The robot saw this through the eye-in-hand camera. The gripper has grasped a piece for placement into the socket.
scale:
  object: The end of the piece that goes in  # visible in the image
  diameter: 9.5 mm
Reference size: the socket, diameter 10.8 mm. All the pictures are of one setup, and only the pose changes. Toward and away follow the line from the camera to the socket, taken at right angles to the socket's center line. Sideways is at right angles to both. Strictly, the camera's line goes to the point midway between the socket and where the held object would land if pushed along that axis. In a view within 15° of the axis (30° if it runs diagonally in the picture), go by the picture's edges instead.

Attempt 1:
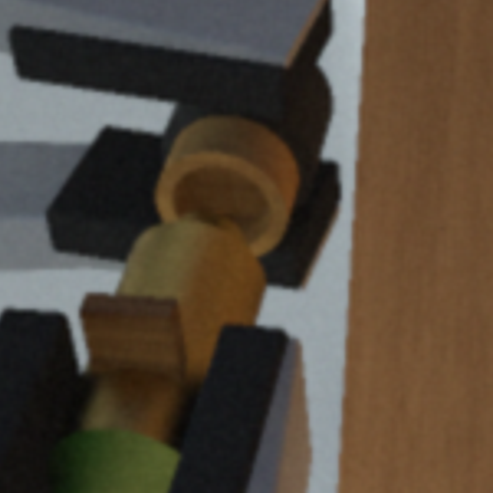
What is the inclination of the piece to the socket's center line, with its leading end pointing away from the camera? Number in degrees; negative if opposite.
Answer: 0
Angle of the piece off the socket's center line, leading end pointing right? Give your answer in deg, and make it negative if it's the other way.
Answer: 0
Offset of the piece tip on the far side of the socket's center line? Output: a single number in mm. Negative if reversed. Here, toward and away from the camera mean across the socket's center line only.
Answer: 0.0
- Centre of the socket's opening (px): (221, 207)
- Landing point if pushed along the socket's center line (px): (221, 207)
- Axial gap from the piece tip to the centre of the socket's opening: 5.9 mm

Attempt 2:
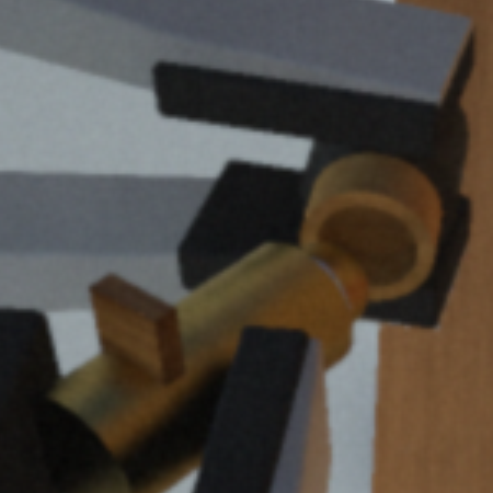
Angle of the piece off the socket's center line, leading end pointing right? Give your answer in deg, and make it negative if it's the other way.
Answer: 31
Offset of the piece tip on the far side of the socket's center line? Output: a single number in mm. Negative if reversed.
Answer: 1.8
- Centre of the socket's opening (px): (367, 247)
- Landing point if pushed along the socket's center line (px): (345, 255)
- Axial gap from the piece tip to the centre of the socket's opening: 3.6 mm

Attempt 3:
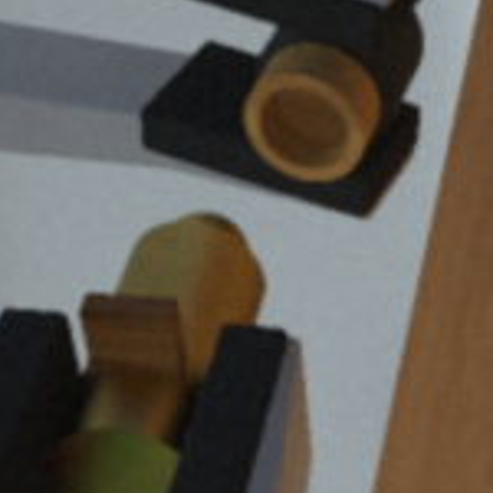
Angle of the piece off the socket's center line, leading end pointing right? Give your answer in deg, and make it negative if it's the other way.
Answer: -7
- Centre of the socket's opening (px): (303, 129)
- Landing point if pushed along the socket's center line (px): (277, 126)
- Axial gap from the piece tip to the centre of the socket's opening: 22.7 mm

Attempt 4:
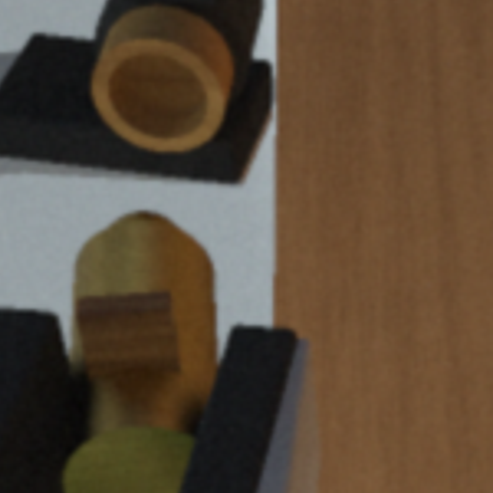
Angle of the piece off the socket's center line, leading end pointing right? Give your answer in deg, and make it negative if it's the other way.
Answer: -9
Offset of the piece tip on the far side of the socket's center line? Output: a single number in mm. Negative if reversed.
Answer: 6.8
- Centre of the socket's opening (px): (158, 97)
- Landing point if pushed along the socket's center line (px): (170, 154)
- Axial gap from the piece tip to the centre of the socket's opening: 15.9 mm

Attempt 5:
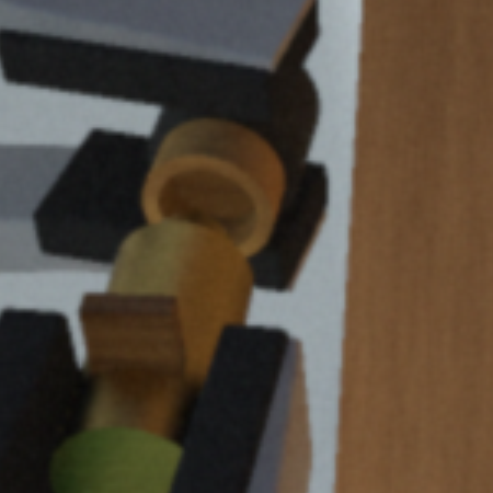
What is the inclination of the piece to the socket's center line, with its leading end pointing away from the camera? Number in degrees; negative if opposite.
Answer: 2
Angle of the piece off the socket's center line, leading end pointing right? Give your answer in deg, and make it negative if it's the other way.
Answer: -3
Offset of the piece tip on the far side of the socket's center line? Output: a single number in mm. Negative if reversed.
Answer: -0.5
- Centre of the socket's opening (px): (207, 210)
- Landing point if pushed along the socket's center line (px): (207, 206)
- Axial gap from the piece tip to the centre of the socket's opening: 6.3 mm

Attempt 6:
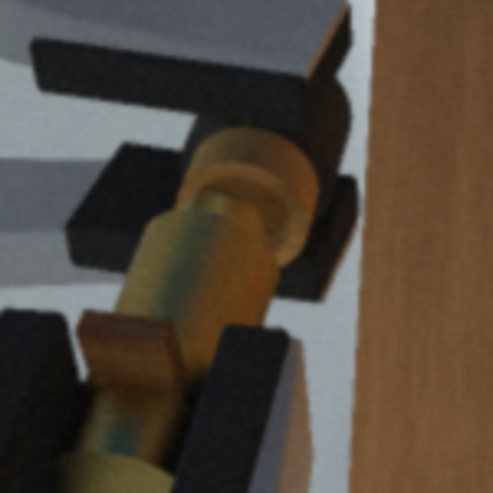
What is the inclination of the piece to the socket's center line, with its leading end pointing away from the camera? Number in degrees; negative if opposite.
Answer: -11
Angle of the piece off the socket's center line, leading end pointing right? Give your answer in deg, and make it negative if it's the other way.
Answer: 0
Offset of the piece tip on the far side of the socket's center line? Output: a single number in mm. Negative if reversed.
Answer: -3.6
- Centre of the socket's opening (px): (242, 218)
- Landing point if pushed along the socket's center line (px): (237, 188)
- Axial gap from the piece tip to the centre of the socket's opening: 5.4 mm

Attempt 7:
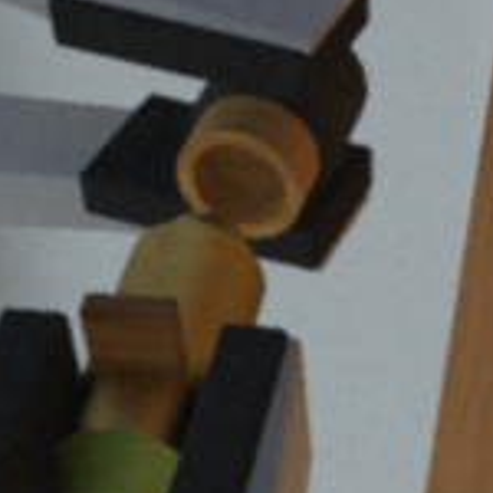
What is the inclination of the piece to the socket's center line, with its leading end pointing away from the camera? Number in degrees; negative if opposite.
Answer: 4
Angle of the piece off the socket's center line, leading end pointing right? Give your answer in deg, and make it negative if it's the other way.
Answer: -6
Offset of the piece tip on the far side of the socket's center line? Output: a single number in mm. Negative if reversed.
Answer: -0.6
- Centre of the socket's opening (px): (238, 186)
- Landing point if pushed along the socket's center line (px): (241, 183)
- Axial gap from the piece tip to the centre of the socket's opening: 10.5 mm

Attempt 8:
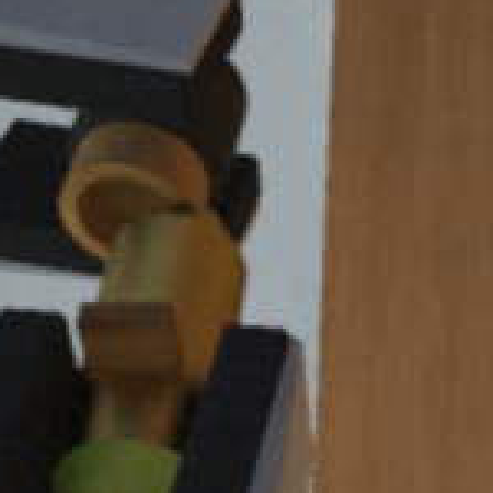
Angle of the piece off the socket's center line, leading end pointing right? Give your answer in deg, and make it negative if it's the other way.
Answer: -4
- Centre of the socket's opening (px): (127, 217)
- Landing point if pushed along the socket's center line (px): (187, 225)
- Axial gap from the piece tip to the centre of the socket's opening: 0.4 mm
